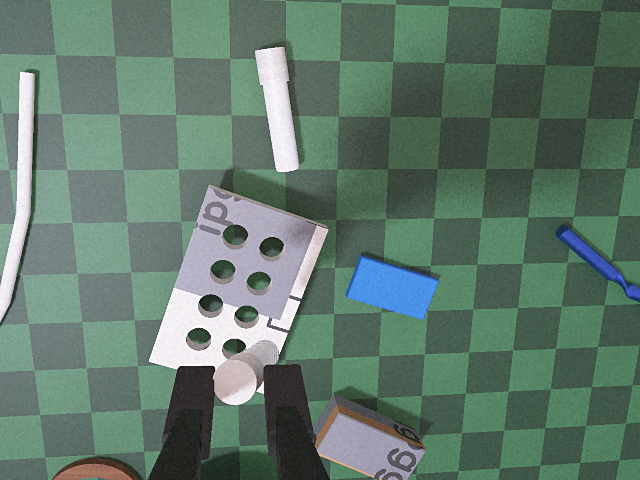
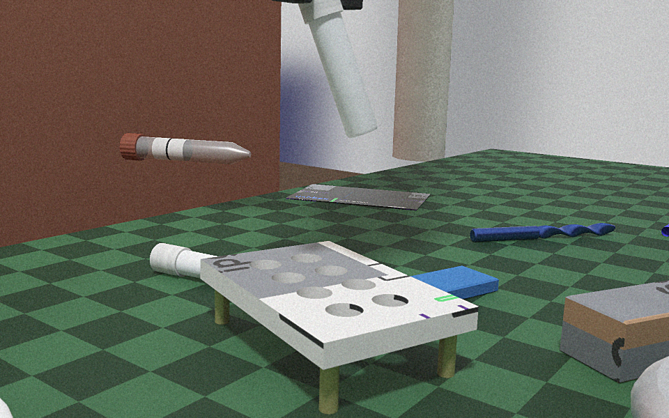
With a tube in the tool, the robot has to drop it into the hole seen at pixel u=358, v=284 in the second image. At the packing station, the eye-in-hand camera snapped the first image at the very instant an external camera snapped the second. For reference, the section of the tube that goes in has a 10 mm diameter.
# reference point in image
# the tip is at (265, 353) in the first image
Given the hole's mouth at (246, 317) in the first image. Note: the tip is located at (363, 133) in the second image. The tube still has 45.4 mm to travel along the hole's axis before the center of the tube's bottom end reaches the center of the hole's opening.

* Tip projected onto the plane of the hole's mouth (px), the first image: (261, 306)
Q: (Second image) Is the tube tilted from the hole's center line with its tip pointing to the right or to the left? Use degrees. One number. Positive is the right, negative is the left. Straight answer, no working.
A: 21
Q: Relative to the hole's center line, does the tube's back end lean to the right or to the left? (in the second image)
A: Left
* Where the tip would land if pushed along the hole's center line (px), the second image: (357, 276)
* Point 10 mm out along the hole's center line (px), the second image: (359, 252)
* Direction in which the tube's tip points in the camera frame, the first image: [0.08, 0.02, 1.00]
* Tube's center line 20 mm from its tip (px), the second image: (341, 69)
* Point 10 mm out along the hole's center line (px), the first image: (246, 326)
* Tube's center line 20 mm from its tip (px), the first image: (254, 363)
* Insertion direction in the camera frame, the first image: [-0.12, -0.27, 0.95]
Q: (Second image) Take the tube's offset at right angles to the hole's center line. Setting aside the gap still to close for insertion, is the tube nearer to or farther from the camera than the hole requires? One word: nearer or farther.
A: farther
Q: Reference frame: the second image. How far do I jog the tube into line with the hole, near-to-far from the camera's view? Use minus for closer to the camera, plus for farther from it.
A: -7.9 mm
